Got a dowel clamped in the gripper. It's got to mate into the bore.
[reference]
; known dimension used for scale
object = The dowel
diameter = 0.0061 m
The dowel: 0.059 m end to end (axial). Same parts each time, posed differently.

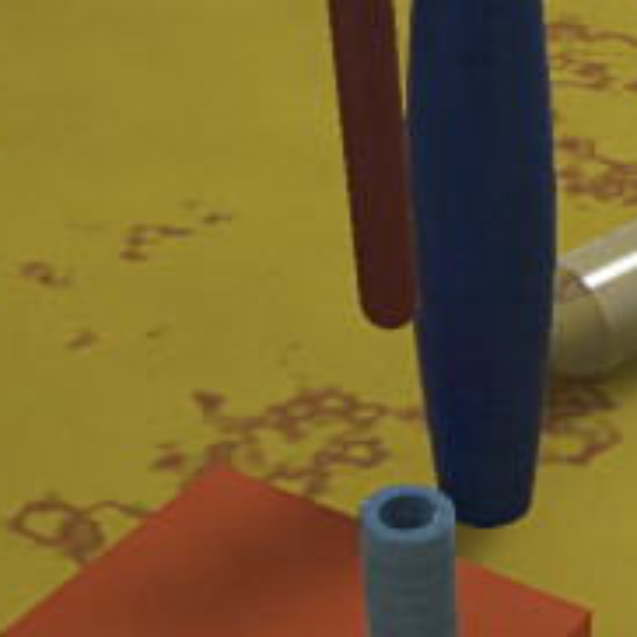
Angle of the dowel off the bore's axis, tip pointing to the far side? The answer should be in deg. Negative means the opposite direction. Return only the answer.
-8
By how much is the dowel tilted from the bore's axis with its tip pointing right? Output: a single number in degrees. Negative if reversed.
2
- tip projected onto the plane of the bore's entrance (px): (403, 524)
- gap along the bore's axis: 26.3 mm

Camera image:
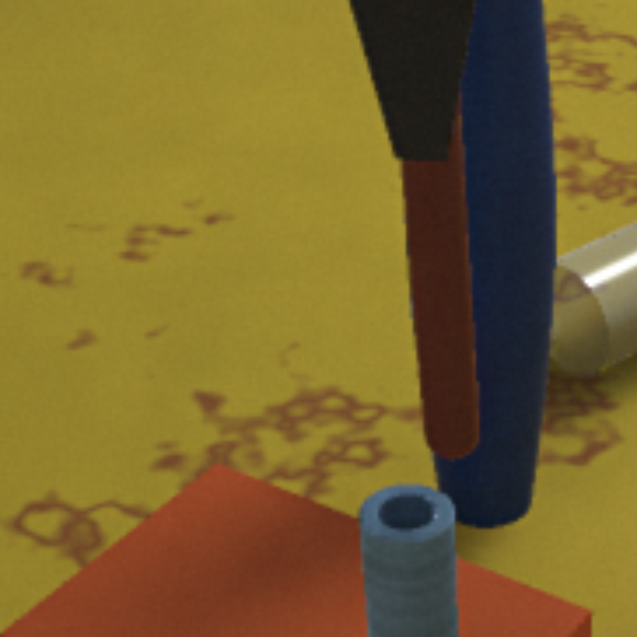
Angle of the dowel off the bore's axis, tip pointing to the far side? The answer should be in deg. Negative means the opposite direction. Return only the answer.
2
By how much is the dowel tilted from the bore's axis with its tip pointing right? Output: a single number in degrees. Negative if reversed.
2
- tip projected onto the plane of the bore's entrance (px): (455, 511)
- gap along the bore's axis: 8.3 mm

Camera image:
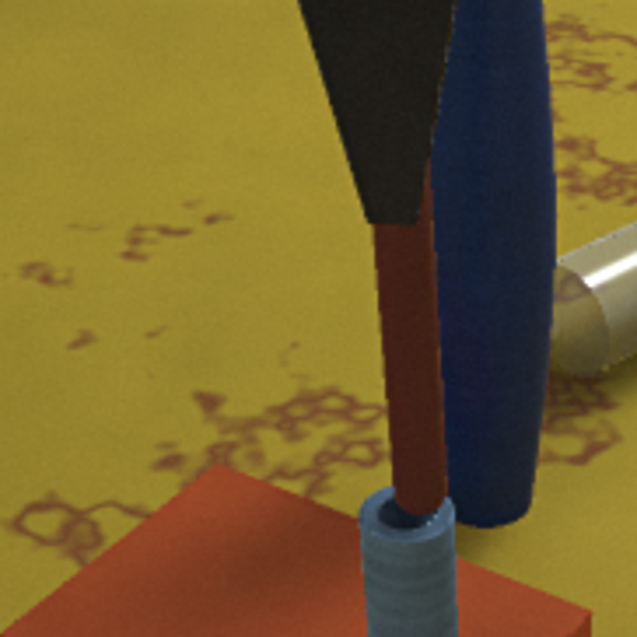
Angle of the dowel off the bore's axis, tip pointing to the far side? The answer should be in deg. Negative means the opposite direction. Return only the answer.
0
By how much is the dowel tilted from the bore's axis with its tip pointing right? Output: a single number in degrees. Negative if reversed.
1
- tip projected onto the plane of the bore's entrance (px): (422, 510)
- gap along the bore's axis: 0.2 mm

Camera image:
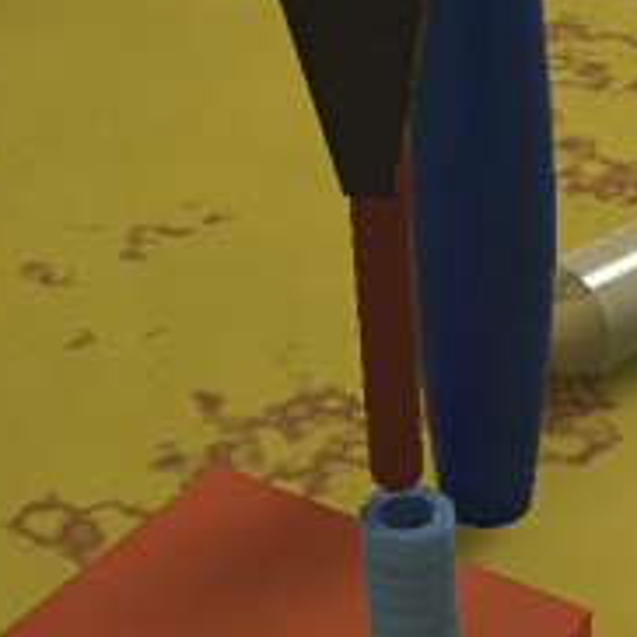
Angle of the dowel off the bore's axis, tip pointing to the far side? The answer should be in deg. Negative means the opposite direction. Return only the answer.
0
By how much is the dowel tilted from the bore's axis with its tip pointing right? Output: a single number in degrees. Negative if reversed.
0
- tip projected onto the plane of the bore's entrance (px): (398, 501)
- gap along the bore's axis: 2.1 mm

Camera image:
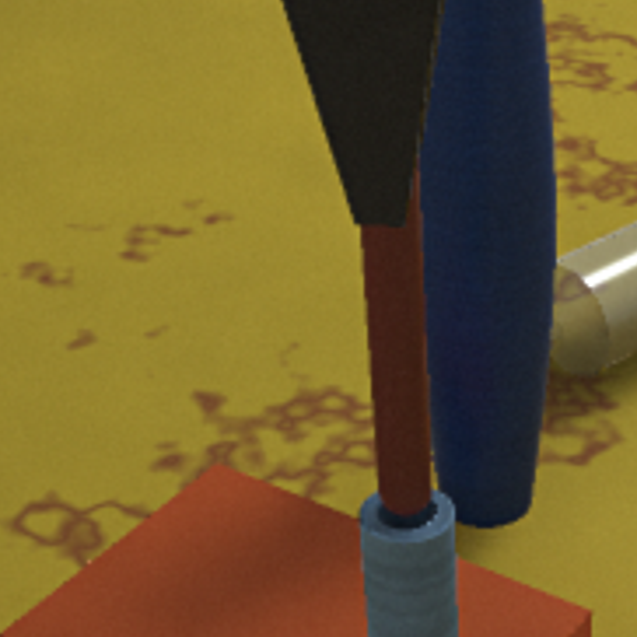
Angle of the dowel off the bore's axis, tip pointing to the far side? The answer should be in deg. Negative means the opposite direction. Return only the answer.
0
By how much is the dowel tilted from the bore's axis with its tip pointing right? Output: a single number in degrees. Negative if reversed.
0
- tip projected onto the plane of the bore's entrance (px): (406, 510)
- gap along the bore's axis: 0.1 mm

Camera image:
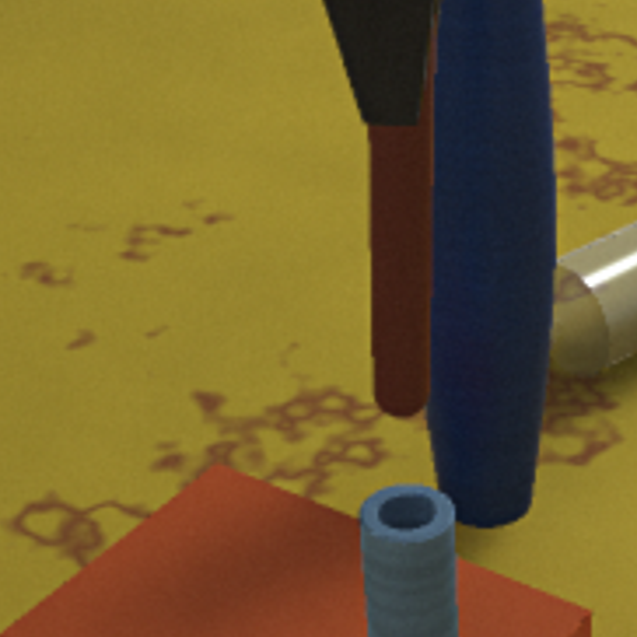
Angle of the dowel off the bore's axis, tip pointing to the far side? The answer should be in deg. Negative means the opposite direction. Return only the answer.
7
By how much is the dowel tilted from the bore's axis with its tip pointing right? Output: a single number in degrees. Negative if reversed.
-2
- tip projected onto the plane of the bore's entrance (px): (406, 510)
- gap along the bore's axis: 13.8 mm

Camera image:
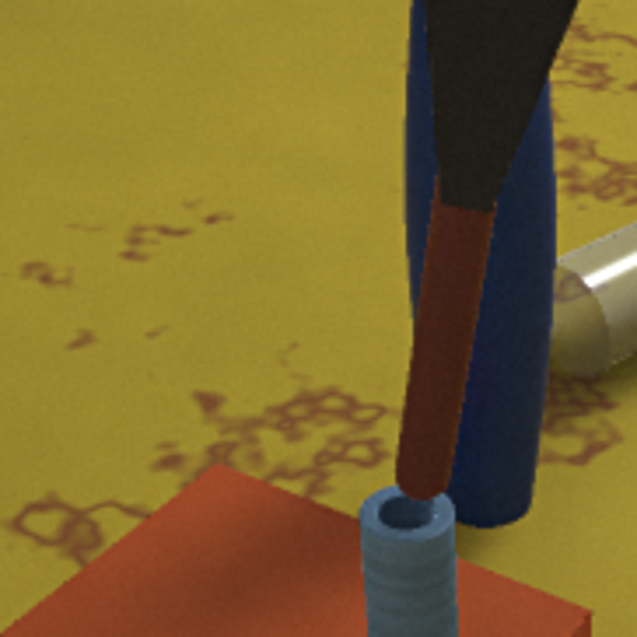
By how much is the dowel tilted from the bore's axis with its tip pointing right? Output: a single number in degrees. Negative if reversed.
-9
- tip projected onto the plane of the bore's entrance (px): (420, 525)
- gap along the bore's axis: 4.4 mm
